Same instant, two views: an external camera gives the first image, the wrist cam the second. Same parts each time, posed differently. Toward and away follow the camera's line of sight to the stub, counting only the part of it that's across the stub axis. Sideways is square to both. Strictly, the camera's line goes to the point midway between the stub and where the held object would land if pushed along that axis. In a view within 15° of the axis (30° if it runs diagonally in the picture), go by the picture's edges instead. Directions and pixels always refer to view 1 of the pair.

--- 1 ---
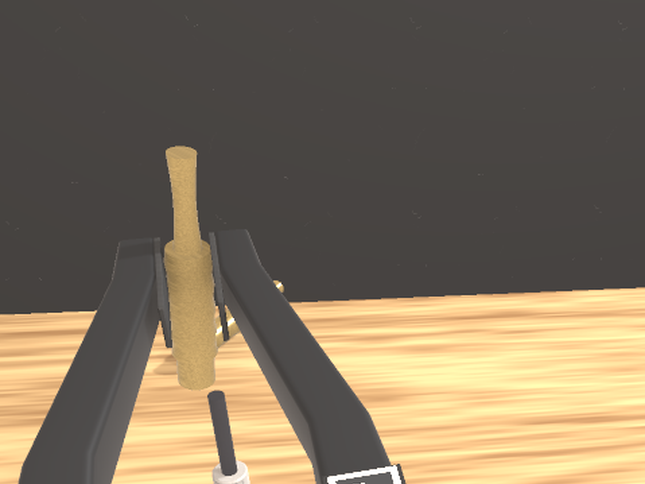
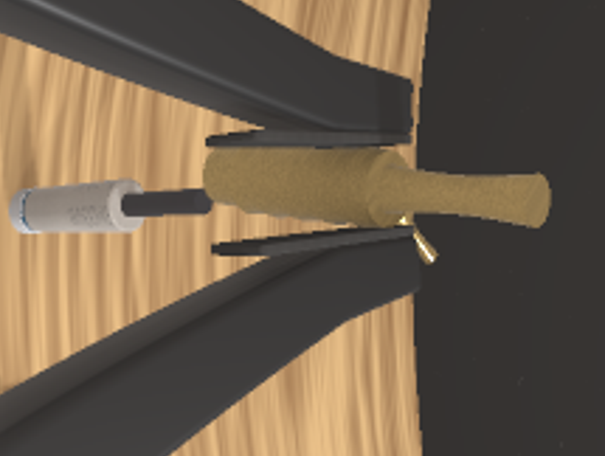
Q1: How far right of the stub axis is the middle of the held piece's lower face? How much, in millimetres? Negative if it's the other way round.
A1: -4.9
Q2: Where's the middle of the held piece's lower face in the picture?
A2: [196, 379]
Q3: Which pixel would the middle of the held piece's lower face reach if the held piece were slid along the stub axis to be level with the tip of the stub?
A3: [200, 398]

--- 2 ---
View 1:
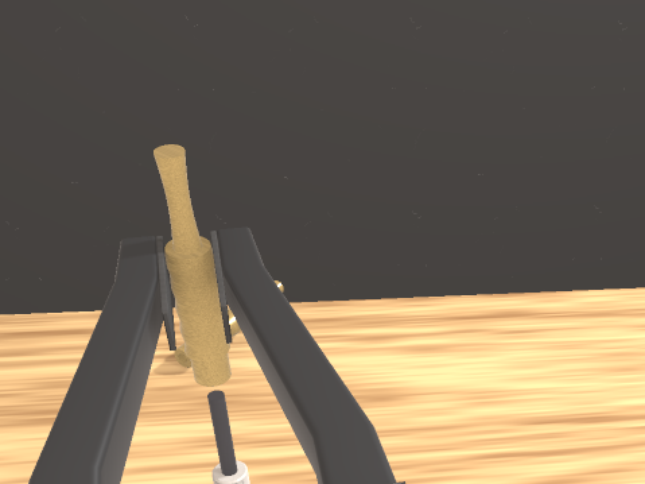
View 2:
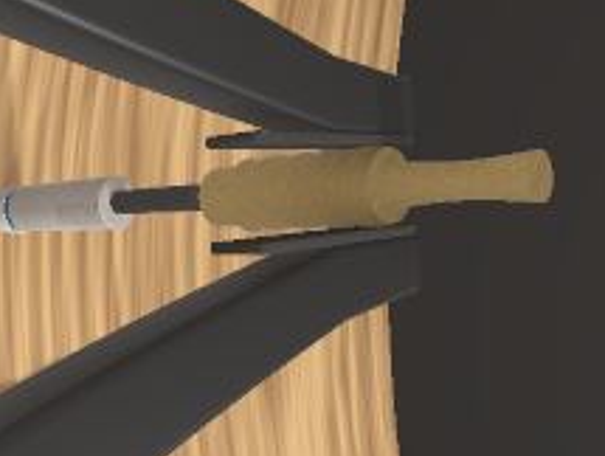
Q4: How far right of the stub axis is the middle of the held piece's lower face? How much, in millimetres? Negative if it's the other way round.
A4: 0.2
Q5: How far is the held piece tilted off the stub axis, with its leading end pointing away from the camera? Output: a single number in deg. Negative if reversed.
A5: 1
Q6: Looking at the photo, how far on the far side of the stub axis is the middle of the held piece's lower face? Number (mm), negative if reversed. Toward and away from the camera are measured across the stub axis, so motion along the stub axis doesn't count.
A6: -1.3
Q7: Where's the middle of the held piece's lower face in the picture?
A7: [213, 375]
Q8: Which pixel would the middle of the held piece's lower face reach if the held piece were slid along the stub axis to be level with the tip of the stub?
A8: [217, 397]

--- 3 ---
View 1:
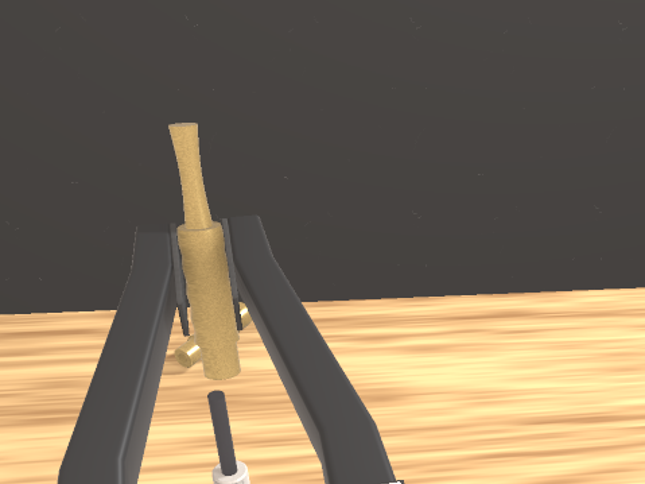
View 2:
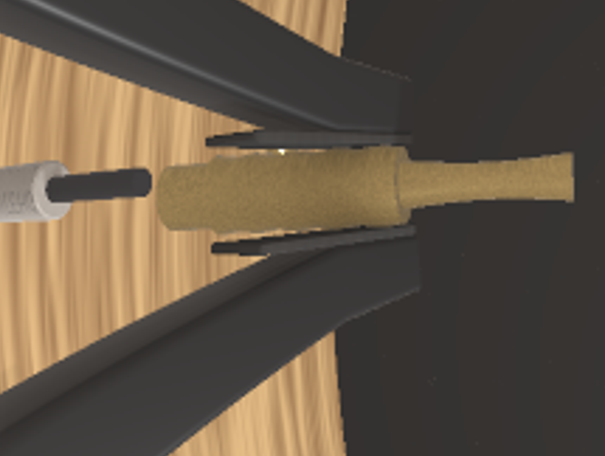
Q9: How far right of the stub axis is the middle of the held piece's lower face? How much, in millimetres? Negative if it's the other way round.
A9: 3.2
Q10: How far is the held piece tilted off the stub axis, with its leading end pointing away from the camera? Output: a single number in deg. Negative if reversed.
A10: -16
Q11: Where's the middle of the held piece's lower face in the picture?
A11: [222, 373]
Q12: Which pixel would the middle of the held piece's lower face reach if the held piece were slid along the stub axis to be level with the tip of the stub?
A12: [226, 394]

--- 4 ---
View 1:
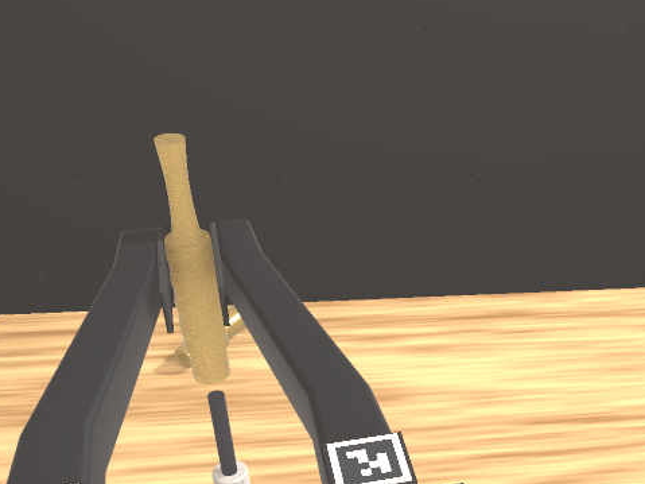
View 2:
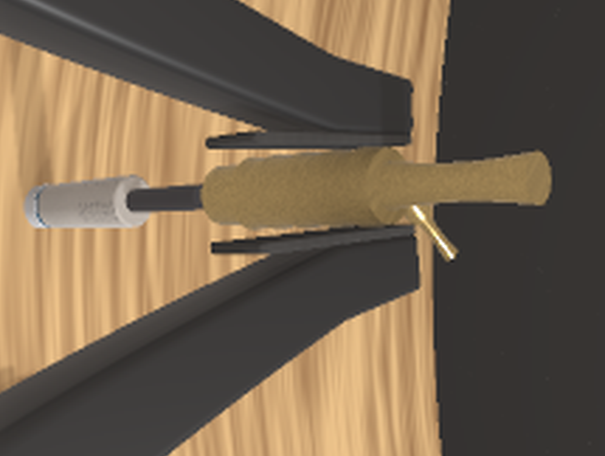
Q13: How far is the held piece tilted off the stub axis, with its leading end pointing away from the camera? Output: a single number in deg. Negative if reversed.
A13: -3
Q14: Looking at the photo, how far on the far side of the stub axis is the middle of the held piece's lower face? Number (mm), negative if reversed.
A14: -1.6
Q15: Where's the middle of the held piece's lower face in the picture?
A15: [211, 374]
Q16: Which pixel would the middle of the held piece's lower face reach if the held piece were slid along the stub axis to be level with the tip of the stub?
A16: [216, 398]

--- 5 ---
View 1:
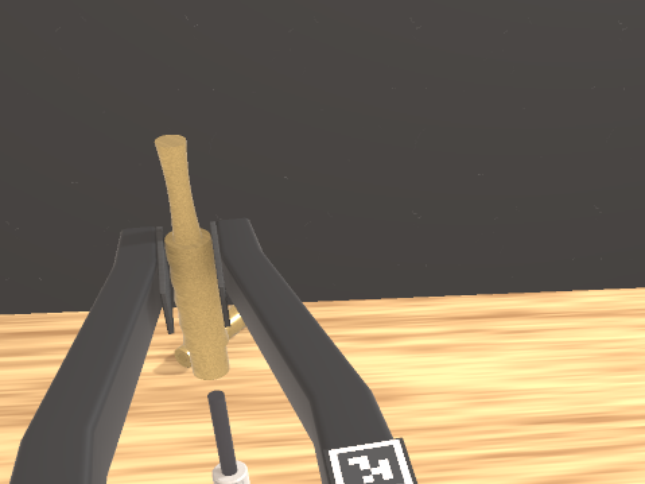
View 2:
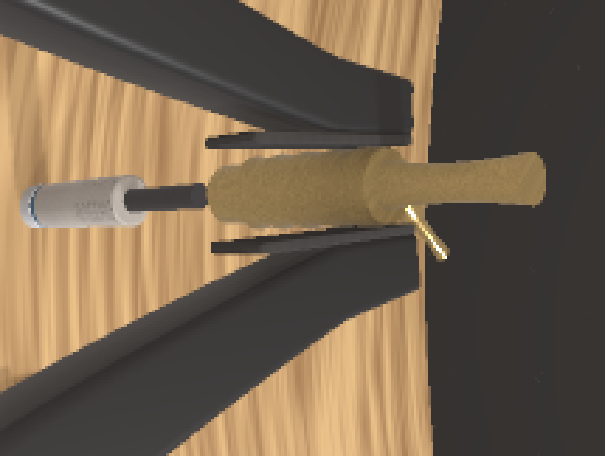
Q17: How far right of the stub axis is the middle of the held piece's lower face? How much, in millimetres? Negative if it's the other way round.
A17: 0.0
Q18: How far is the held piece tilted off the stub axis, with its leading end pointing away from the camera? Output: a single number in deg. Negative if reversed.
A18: 0
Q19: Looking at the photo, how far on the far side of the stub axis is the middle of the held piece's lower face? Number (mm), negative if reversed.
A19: 0.0
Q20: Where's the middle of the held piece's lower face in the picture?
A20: [211, 369]
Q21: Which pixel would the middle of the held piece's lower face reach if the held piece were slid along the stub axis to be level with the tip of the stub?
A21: [216, 395]

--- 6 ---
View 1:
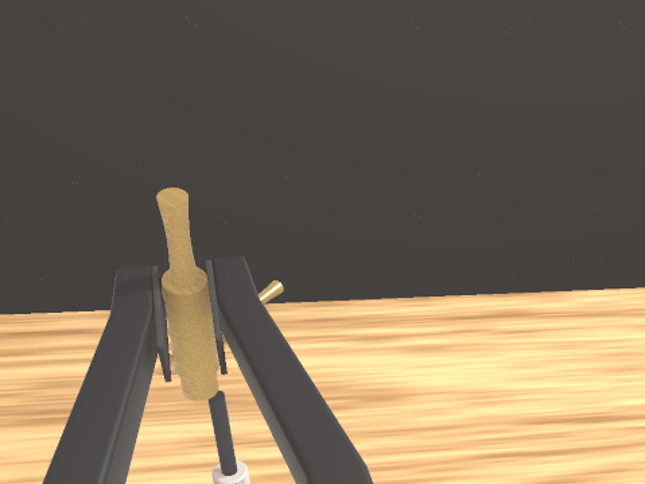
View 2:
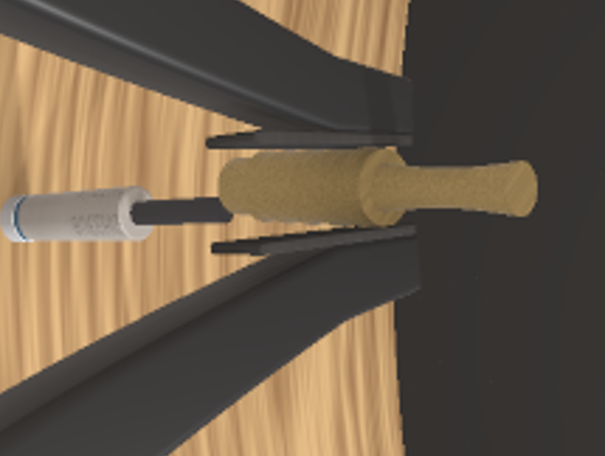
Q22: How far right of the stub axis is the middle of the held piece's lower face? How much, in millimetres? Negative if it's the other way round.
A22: -4.3
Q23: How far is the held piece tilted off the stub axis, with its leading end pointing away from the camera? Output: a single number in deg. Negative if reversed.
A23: 11
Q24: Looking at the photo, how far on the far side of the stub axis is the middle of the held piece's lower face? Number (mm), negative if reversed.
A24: 3.4
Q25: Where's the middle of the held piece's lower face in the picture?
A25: [200, 388]
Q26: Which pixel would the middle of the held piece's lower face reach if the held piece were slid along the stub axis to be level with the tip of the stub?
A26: [201, 391]
